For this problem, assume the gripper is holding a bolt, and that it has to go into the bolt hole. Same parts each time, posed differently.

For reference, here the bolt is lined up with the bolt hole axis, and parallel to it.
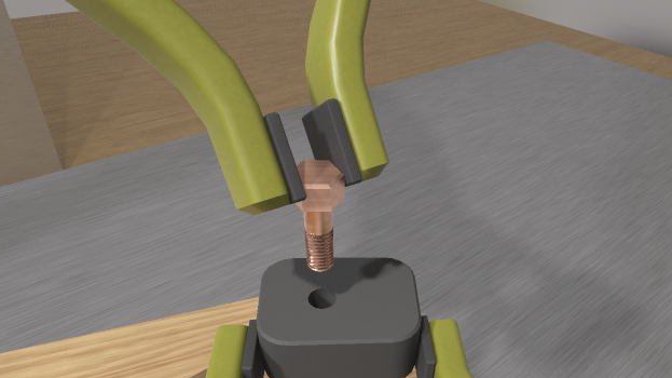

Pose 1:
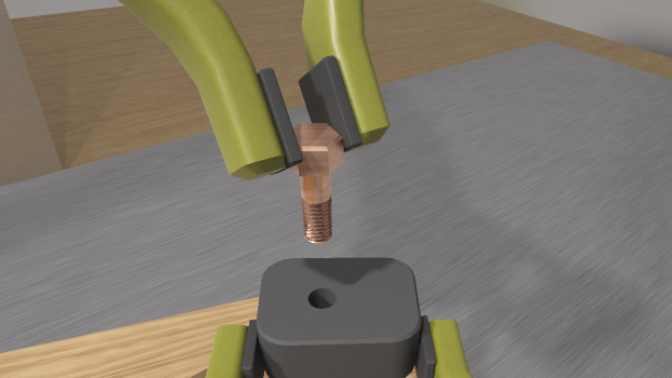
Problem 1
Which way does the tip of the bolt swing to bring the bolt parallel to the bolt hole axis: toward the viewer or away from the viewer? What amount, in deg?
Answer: 0 degrees

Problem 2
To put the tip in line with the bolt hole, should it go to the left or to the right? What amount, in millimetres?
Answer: right, 0.2 mm

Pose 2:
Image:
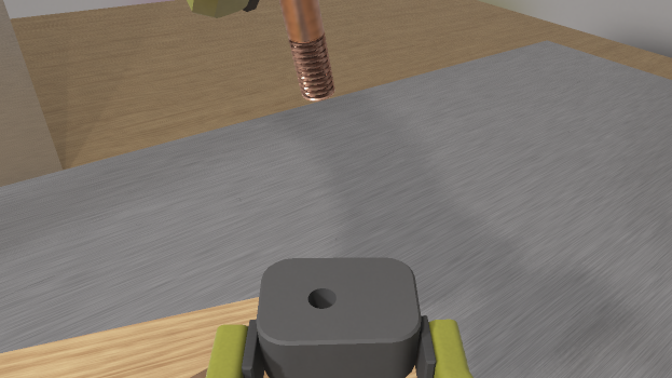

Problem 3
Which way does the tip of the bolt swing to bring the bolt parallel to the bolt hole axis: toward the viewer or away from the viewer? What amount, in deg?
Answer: toward, 5 degrees

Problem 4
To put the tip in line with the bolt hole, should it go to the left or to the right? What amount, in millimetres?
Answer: left, 1.1 mm

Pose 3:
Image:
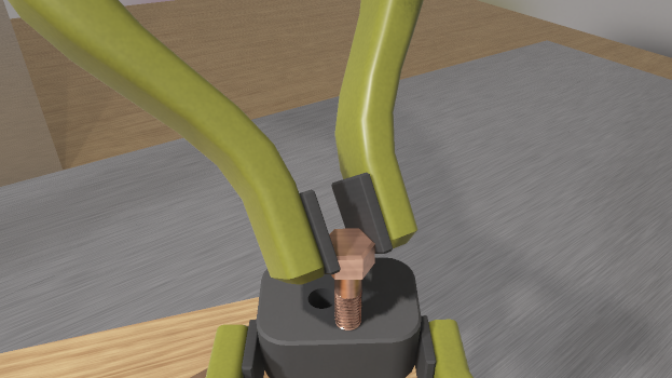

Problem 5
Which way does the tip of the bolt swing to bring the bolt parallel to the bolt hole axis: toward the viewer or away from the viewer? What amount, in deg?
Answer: 0 degrees

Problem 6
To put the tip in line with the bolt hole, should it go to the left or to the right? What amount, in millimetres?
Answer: left, 5.8 mm

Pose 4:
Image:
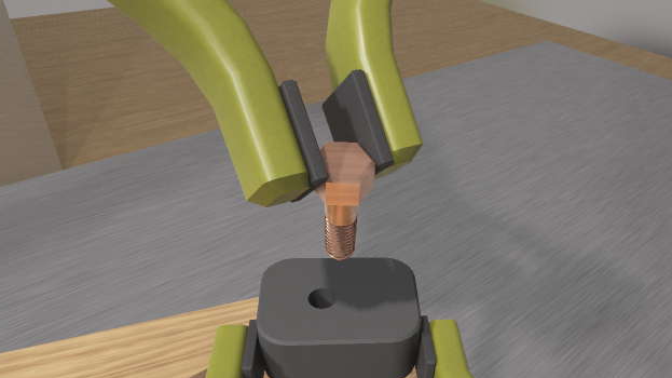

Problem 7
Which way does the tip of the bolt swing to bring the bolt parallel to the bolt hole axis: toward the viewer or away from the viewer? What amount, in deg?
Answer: toward, 11 degrees

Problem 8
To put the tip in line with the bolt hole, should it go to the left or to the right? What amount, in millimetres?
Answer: left, 4.1 mm

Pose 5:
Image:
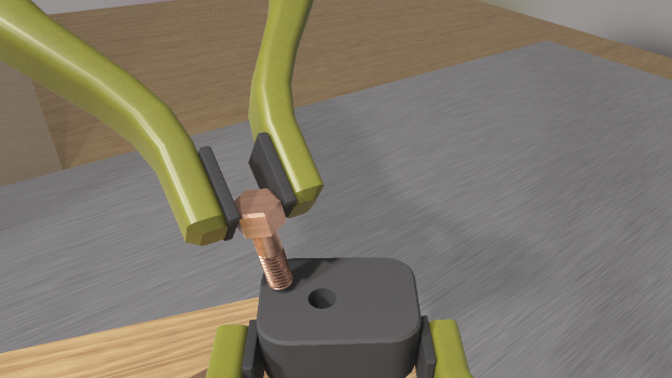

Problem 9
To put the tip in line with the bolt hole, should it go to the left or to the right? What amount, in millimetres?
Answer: right, 9.3 mm
